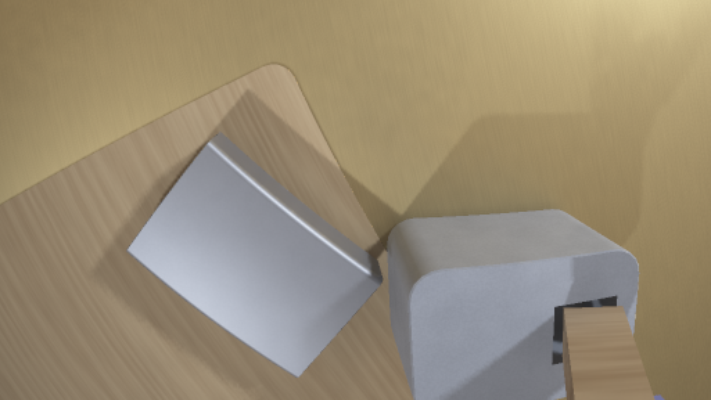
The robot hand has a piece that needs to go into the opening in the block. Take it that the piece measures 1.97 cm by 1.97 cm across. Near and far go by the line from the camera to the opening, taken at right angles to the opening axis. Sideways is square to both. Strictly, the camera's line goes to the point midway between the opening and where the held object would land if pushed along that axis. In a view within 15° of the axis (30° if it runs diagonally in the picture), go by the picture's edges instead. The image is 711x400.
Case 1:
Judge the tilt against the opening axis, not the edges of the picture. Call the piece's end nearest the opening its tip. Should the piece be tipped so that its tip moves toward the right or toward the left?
Its tip should move toward the left.

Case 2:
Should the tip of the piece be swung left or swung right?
It should be swung left.

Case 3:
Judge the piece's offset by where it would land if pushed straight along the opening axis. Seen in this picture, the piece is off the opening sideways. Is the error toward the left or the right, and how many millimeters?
Toward the right, 1.5 mm

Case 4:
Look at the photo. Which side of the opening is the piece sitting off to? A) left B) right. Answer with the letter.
B
